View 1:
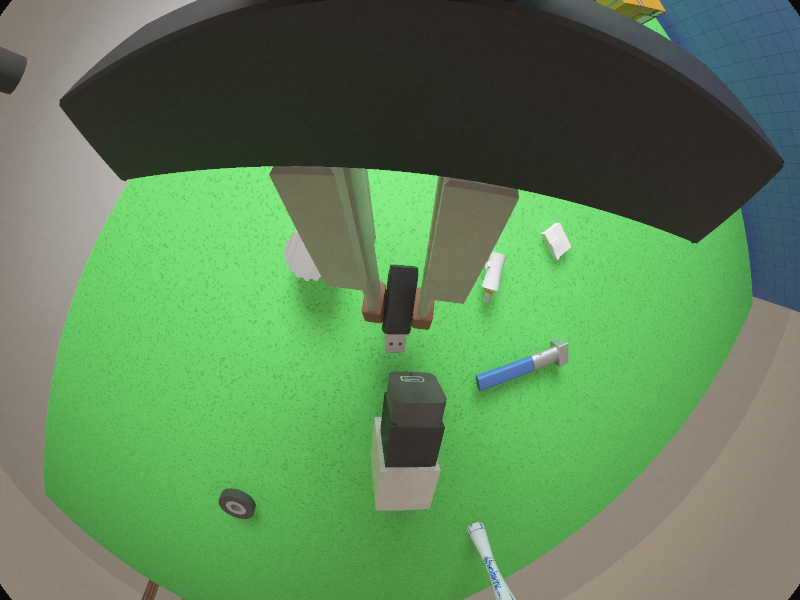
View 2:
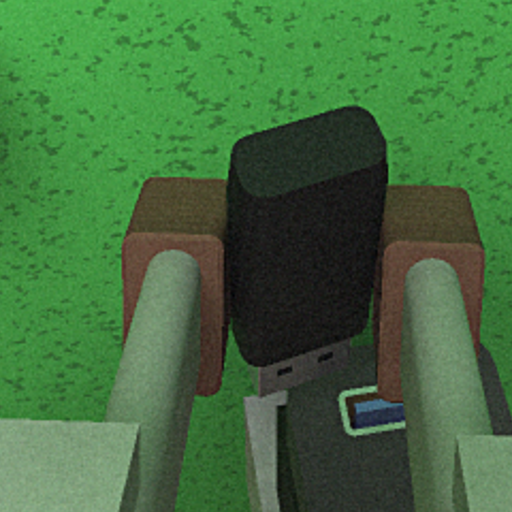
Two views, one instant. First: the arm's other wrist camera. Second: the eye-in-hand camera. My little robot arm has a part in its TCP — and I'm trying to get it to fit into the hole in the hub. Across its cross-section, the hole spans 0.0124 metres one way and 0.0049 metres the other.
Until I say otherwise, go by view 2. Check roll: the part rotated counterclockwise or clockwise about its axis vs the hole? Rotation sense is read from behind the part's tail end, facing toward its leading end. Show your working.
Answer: Across its leading end, its midline runs from [252, 383] to [342, 352]
Matched to the hole, that would run from [250, 375] to [344, 359]
So it's rolled about 10° counterclockwise
Answer: Counterclockwise
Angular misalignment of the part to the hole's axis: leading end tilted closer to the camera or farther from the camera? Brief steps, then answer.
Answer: Leading end at [297, 367]
30 mm back along its center line: [304, 248]
If it were straight, that would be at [301, 239]
The difference has a component of 8.4 px closer to the camera
At about 8.09 px/mm, that's 8.4 / 8.09 = 1.0 mm
Its tail end leans asin(1.0 / 30) = 2° that way, so its leading end points farther from the camera
Answer: Farther
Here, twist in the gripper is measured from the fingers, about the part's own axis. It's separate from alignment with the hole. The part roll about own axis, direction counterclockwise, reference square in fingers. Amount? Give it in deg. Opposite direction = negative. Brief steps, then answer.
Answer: Across its leading end, its midline runs from [252, 383] to [342, 352]
Square in the fingers, that would run from [249, 365] to [345, 369]
So it's rolled about 22° counterclockwise
Answer: 22
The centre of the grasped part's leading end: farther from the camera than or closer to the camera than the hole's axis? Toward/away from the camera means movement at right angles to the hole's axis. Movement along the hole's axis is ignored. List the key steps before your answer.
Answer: View 2: leading end at [297, 367], hole at [391, 406]
View 1: leading end at [393, 351], hole at [412, 378]
Let g be the gap along the axis, d the offset away from view 2's camera, and s the offset to the right in view 2
s ≈ -12.7 mm
In view 2 it looks 2.5 mm out along the axis: 0.42 g + 0.9 d + 0.07 s = 2.5
In view 1 it looks 14.0 mm out along the axis: 0.89 g + 0.46 d - 0.03 s = 14.0
Solving: g = 17.6 mm, d = -4.4 mm
Answer: Closer
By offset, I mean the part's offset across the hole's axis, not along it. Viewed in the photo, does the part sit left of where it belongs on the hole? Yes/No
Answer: Yes
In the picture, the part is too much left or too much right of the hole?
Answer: Too much left
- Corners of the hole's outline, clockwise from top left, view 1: [401, 376], [421, 377], [423, 381], [402, 380]
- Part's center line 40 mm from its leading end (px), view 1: [402, 282]
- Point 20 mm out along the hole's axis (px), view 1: [416, 348]
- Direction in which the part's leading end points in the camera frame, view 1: [-0.13, 0.96, 0.26]
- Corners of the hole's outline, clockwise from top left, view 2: [343, 396], [431, 382], [440, 415], [351, 430]
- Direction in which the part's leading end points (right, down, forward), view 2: [-0.02, 0.63, 0.77]
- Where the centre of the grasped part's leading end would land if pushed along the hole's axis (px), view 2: [295, 427]
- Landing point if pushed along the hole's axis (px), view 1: [390, 378]
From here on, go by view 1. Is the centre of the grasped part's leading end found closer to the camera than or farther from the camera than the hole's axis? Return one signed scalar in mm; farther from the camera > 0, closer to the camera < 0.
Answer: -3.4
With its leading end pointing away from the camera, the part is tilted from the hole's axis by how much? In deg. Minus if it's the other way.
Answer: 2
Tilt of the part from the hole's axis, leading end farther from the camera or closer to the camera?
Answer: Farther
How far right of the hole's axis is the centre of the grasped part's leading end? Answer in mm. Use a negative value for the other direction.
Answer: -13.1
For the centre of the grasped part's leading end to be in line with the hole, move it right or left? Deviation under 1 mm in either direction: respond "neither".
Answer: Right
